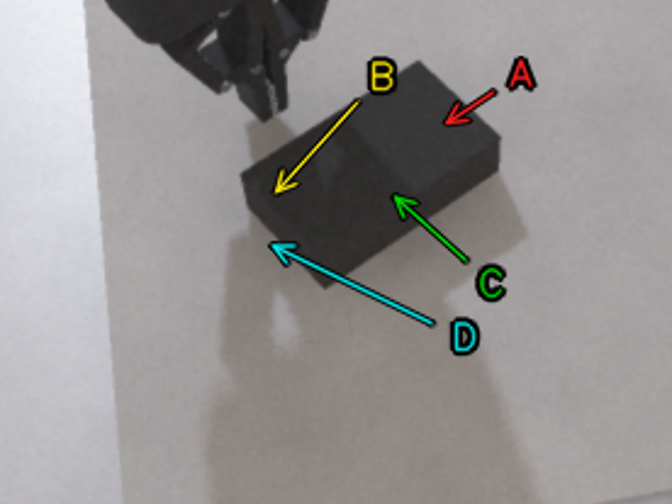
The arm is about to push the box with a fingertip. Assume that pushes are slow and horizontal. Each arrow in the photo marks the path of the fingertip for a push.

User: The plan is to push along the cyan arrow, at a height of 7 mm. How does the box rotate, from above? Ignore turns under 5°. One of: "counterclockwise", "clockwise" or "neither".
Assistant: clockwise
